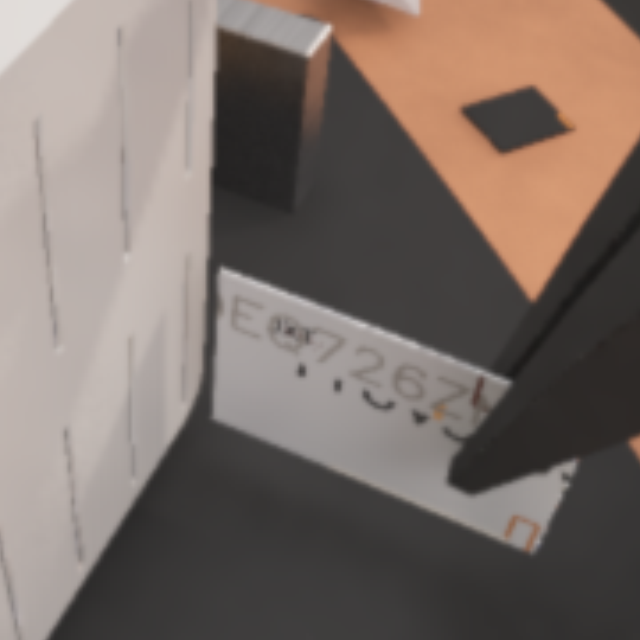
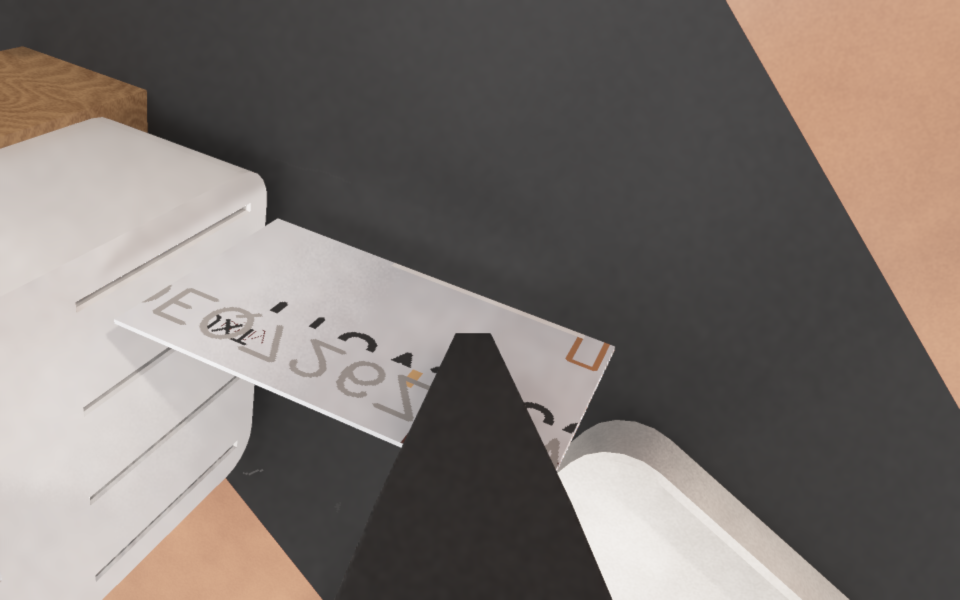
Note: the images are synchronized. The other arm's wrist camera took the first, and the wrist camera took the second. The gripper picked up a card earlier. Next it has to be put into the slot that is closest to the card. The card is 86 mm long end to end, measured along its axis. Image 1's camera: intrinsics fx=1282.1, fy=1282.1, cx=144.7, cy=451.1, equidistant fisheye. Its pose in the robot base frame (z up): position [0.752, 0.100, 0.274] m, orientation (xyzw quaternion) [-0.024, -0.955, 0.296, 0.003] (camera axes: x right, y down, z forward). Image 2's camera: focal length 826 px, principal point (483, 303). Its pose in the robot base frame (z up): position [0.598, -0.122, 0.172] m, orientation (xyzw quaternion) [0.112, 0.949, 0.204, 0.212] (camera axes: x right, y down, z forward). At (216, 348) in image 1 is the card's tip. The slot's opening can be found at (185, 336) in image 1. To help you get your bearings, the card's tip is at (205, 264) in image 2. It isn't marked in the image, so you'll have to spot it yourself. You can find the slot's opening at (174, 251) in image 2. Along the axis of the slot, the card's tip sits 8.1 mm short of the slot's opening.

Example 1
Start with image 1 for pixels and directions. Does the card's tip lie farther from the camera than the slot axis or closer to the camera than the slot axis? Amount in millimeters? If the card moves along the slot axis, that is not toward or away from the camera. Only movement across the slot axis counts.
0 mm
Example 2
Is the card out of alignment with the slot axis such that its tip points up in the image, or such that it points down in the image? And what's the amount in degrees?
0°
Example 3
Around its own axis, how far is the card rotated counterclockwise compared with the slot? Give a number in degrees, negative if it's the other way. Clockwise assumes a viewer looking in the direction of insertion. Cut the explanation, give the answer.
0
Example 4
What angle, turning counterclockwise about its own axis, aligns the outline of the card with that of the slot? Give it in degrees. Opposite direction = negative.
0
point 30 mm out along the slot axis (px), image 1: (302, 383)
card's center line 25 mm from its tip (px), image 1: (314, 388)
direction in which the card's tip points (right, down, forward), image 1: [-0.88, -0.38, 0.27]
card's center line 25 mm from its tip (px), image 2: (306, 304)
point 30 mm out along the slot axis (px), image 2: (294, 299)
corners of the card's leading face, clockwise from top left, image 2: (118, 315), (273, 220), (273, 223), (118, 319)
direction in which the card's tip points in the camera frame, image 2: [-0.91, -0.35, 0.21]
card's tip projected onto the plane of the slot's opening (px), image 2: (173, 251)
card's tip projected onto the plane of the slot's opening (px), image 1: (185, 335)
